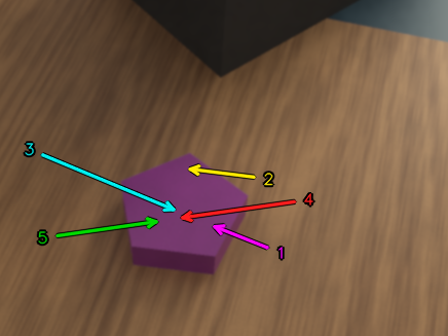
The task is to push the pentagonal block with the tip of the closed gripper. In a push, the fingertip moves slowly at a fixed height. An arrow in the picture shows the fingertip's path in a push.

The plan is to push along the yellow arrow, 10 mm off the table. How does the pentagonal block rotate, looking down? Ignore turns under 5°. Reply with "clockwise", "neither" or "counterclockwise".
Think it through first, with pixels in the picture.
The push goes from (254, 177) to (190, 169).
In the picture, it goes mostly left.
The center of mass is at (181, 214).
The push's line passes above the center of mass.
Pushing left, above the center of mass, turns it counterclockwise.
Answer: counterclockwise
